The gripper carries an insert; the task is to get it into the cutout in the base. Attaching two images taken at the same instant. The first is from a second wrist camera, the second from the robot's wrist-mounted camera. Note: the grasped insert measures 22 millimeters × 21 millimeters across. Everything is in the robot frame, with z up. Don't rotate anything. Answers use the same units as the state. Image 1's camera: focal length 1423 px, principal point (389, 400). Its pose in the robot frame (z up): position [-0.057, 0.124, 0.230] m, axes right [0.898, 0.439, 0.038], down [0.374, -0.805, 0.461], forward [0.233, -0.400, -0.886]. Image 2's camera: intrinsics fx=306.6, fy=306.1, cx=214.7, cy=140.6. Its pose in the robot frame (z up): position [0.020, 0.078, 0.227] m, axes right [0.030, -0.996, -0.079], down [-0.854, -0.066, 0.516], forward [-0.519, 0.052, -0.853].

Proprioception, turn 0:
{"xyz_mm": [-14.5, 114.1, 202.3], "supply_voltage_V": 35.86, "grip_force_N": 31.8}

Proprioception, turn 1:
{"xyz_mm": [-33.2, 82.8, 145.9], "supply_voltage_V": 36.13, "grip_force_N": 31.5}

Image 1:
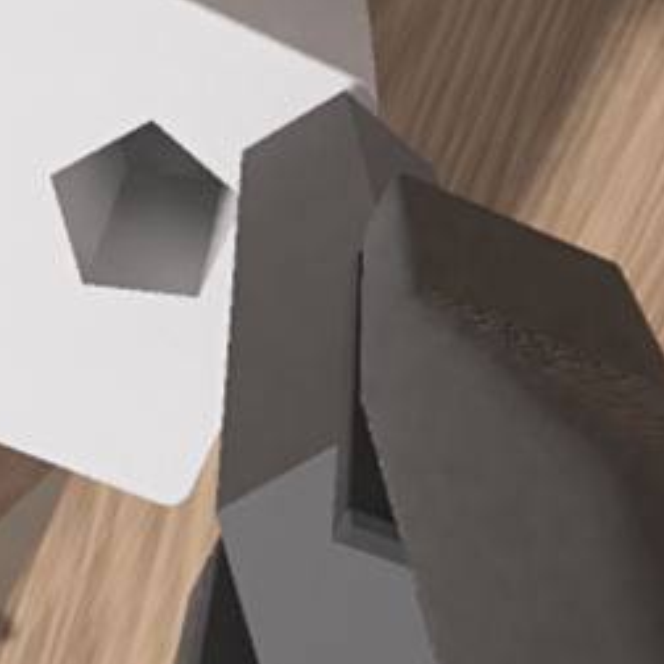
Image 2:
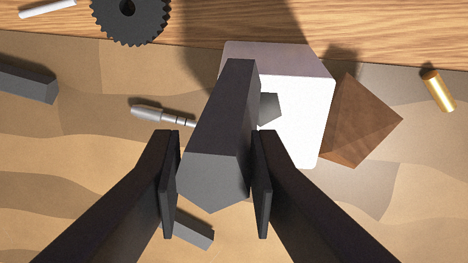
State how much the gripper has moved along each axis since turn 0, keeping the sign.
[-18.7, -31.3, -56.4]
